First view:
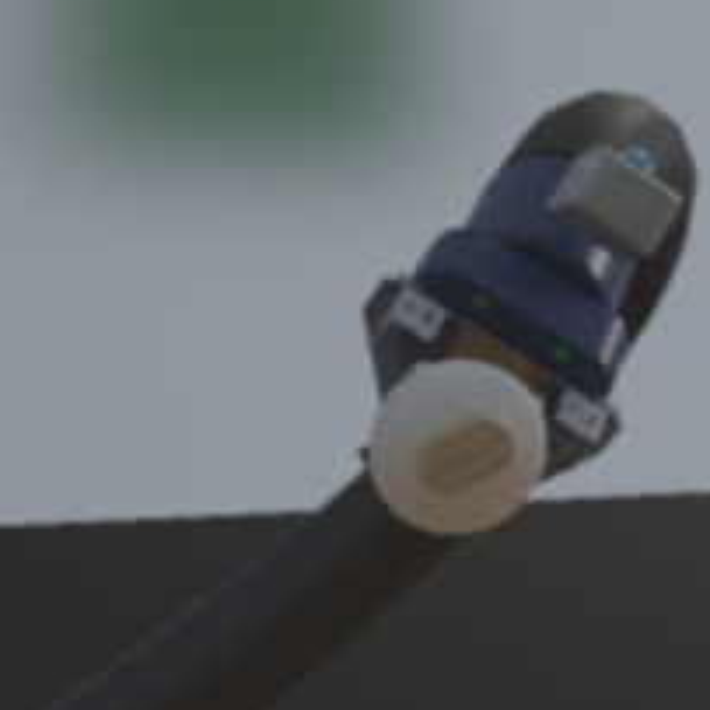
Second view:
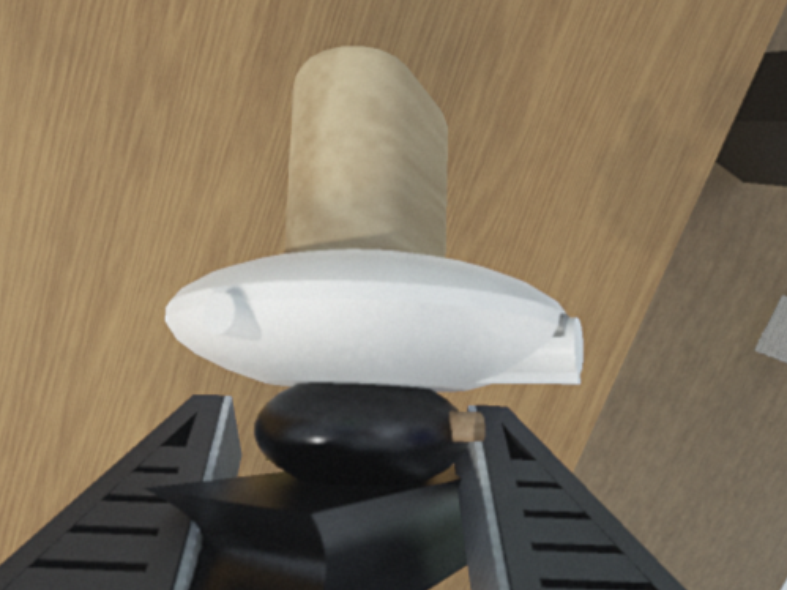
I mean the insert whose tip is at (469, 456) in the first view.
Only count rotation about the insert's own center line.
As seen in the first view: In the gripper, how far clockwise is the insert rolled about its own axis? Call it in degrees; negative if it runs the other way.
31
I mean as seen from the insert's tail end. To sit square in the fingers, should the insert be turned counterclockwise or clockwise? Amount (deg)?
Clockwise, 31 degrees
